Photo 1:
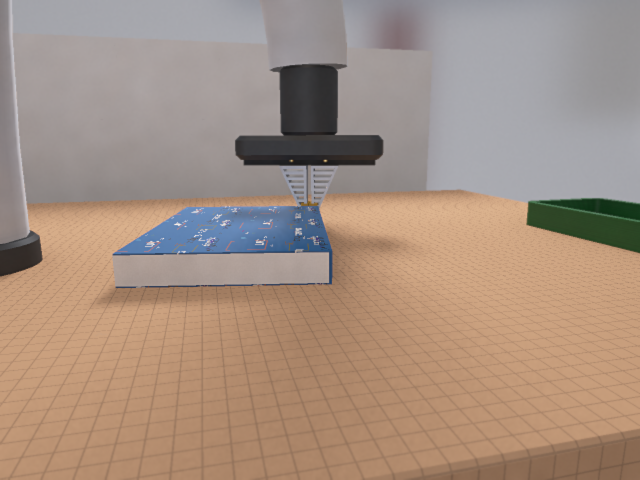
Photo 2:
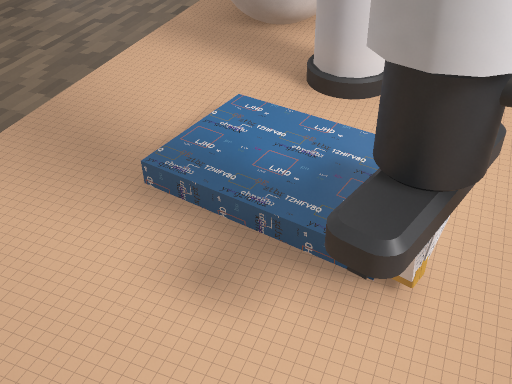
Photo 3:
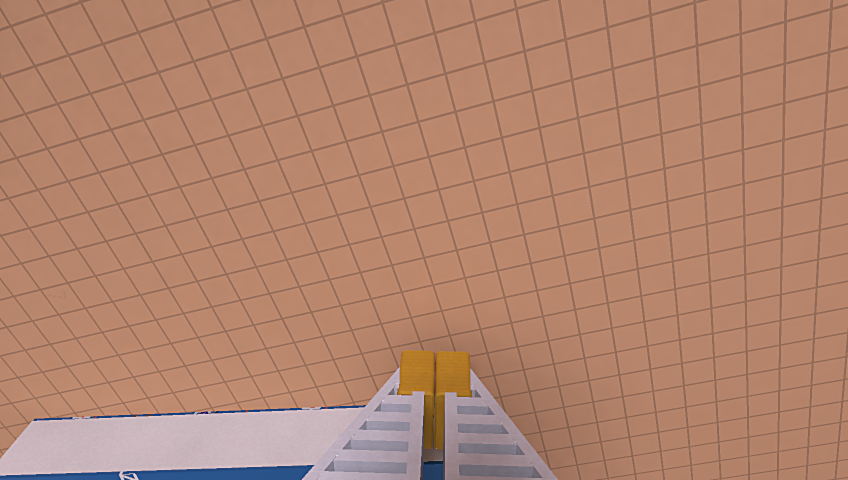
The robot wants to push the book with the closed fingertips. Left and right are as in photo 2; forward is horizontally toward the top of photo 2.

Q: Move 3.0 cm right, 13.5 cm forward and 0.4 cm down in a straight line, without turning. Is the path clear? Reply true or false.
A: false
